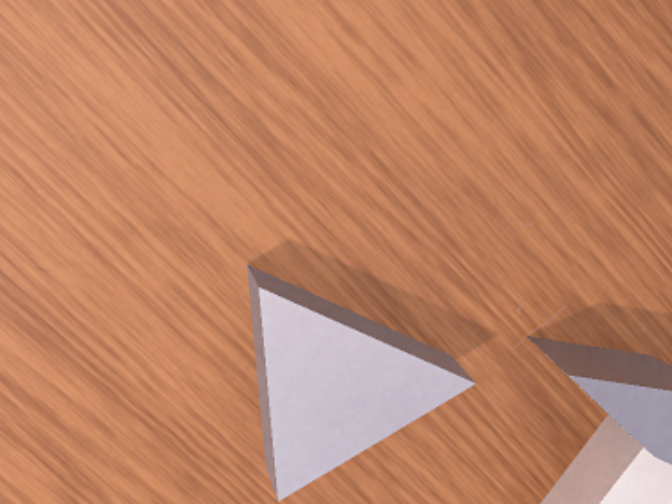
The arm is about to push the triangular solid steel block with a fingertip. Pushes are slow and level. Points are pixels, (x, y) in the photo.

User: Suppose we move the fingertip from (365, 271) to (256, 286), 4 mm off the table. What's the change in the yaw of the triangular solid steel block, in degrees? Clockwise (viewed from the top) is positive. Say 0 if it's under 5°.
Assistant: -19
